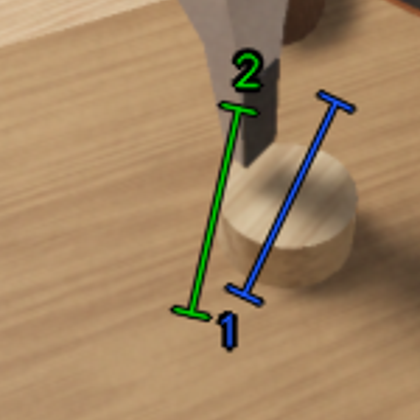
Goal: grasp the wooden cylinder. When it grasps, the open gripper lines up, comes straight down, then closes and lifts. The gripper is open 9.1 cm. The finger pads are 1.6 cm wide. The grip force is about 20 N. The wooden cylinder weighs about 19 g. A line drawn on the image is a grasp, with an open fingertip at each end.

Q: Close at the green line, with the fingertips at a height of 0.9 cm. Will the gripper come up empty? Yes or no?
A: Yes
